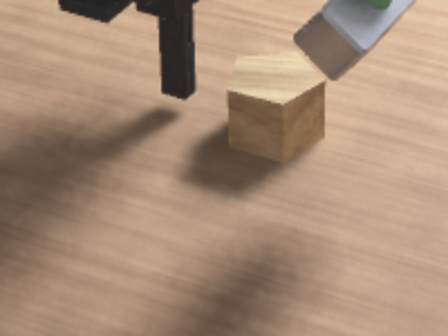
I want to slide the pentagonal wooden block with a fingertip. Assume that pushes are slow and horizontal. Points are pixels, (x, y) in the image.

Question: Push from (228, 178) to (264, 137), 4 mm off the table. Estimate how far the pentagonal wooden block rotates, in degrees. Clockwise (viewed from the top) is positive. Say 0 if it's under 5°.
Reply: 0
